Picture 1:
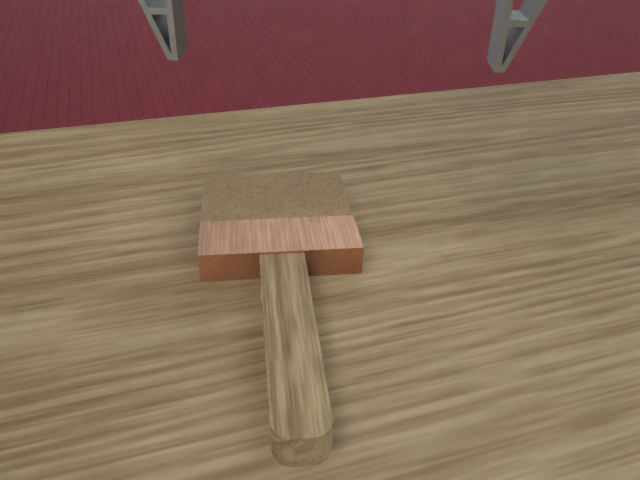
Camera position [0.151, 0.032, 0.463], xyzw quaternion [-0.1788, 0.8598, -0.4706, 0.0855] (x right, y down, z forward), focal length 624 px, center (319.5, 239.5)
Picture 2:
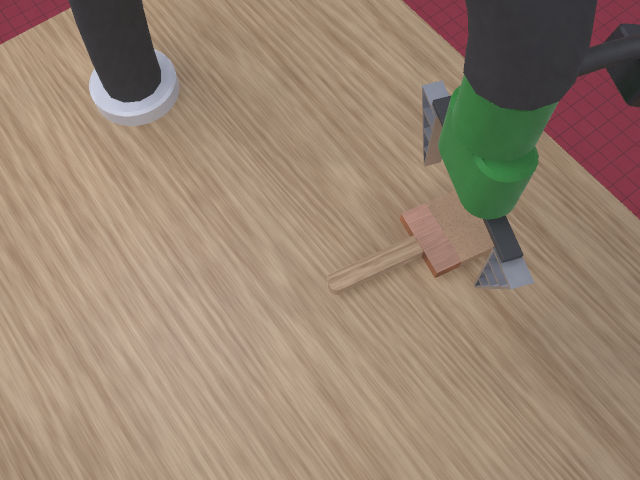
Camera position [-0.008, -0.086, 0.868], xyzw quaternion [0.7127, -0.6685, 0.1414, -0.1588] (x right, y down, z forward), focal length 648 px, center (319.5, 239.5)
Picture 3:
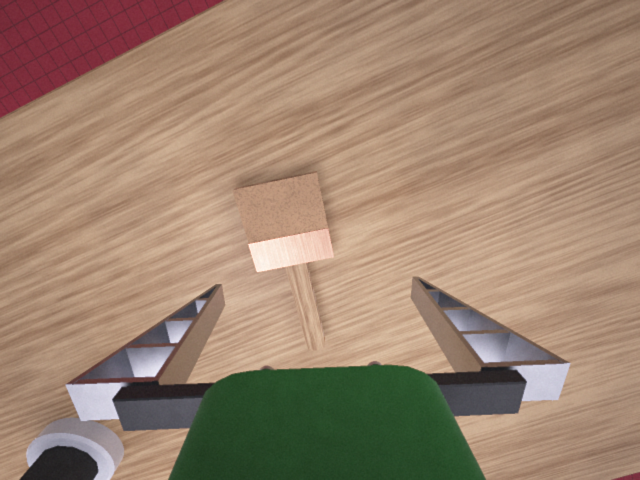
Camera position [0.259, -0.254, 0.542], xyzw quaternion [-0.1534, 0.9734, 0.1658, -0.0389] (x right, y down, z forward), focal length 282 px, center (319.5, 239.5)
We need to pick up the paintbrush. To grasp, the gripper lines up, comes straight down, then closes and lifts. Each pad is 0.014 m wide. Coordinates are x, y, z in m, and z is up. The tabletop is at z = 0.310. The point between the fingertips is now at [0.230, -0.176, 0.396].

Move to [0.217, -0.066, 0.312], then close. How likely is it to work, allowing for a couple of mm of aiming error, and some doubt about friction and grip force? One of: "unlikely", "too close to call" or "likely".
too close to call

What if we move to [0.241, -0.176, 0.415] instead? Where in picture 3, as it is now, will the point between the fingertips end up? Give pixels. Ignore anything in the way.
[299, 304]

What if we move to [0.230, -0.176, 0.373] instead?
[317, 273]
